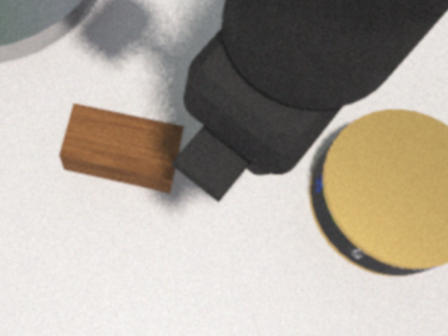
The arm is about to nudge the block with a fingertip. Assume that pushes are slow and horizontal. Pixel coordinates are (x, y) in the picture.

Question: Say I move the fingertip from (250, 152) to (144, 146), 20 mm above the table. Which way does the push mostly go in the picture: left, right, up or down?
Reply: left

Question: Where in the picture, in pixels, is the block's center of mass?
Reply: (122, 148)

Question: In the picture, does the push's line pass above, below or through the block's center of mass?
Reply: Through it

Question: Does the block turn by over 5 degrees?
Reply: No.
